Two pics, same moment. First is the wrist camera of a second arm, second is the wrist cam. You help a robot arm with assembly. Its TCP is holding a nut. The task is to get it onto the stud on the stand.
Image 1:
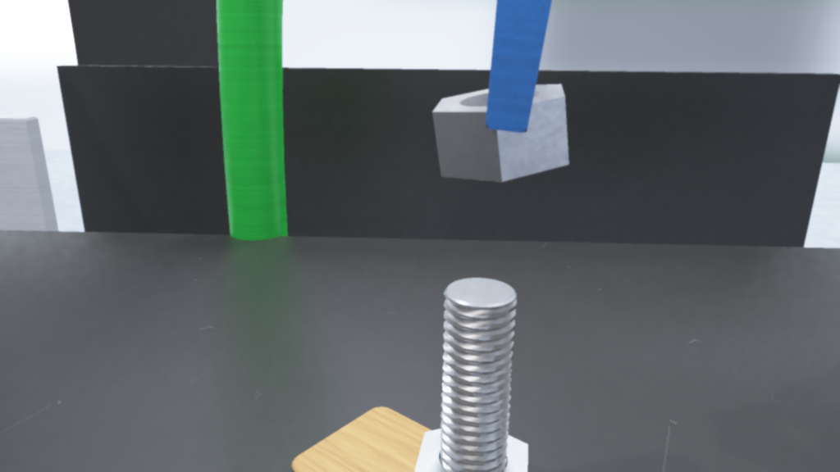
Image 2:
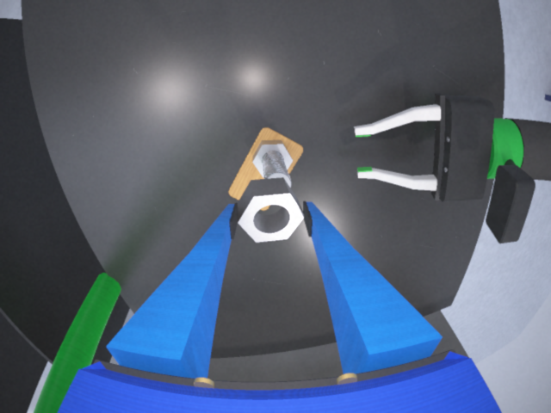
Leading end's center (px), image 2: (267, 201)
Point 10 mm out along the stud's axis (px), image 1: (481, 261)
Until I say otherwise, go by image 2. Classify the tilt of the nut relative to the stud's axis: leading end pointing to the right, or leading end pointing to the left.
Left
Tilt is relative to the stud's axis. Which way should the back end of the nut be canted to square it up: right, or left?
It should be canted left.
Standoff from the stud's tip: 40.4 mm
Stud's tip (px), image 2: (278, 184)
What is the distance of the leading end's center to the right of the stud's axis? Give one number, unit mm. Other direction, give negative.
-10.6
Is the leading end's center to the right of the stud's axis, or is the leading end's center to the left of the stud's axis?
Left
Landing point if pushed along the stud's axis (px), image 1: (498, 278)
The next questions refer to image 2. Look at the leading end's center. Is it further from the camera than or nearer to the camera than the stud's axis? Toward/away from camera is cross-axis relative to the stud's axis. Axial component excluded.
Nearer
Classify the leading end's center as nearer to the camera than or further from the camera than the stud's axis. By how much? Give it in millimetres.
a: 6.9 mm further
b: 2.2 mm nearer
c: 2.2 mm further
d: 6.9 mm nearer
d
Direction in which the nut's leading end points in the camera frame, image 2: [-0.16, -0.57, 0.81]
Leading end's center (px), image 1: (505, 161)
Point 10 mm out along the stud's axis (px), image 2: (279, 189)
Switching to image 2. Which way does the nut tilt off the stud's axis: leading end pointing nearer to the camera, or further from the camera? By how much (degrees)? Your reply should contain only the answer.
9° nearer
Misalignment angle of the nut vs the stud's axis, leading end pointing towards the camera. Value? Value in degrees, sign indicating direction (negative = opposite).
9
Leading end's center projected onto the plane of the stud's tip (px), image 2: (264, 179)
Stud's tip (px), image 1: (480, 290)
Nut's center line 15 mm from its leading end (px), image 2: (270, 214)
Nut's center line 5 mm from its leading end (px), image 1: (503, 146)
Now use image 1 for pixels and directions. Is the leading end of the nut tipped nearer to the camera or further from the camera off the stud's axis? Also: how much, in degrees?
5° further
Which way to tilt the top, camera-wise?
Away from the camera.
